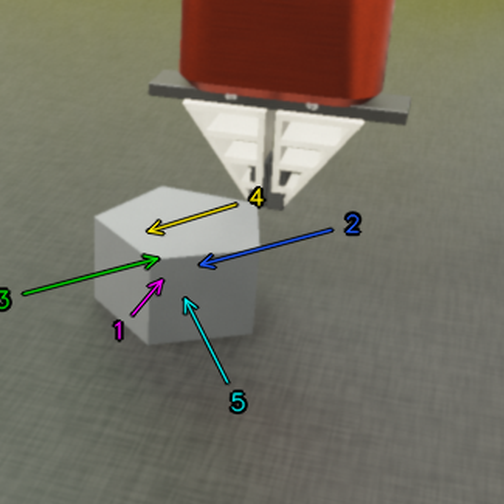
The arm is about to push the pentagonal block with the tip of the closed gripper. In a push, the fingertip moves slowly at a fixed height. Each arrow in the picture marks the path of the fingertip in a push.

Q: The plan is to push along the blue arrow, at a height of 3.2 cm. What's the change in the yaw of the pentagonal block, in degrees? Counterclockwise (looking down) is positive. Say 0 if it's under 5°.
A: -36
